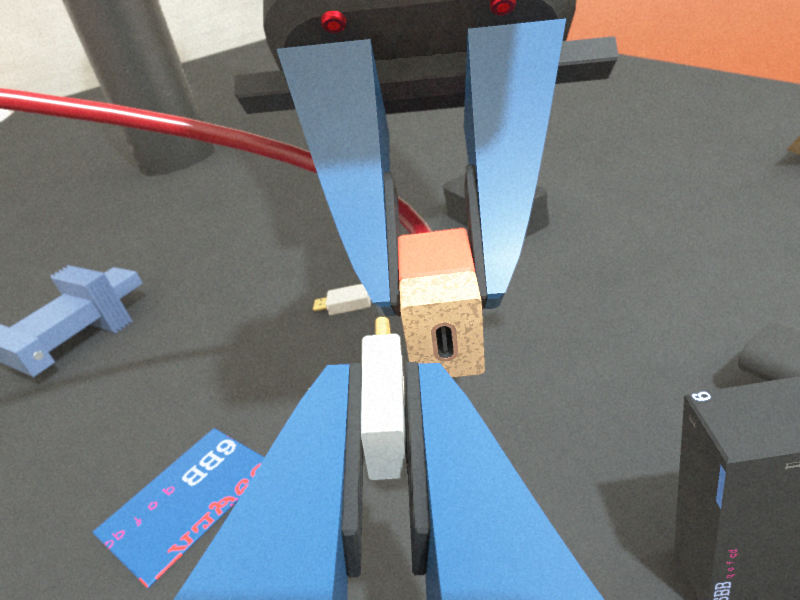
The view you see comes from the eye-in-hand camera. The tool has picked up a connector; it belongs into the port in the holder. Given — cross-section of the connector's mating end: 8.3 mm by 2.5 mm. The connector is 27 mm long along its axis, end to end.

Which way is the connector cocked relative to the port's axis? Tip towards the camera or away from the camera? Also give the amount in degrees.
0°
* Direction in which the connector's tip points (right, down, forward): [-0.03, -0.65, 0.76]

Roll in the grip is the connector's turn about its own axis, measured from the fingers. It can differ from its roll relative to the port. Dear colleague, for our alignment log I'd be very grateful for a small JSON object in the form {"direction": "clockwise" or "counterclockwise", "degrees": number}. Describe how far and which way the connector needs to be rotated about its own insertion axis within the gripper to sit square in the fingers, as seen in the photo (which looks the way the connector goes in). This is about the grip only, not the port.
{"direction": "clockwise", "degrees": 4}

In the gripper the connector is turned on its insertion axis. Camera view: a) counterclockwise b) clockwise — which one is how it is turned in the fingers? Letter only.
a

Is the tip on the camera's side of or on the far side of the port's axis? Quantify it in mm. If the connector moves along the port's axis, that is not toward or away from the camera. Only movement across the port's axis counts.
Camera's side, 4 mm

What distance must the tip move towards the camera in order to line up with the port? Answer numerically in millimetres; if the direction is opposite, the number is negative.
-4
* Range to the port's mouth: 11.1 cm

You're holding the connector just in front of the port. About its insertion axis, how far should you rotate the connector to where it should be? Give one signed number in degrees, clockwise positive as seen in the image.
-3°

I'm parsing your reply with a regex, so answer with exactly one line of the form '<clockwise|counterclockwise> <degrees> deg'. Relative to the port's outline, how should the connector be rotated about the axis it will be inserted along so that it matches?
counterclockwise 3 deg
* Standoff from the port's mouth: 0 mm
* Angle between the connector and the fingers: 0°
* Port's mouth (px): [444, 342]
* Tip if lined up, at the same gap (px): [444, 342]
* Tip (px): [383, 332]
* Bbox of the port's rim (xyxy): [435, 325, 453, 358]
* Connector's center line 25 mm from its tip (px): [385, 444]
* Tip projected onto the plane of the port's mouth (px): [383, 331]
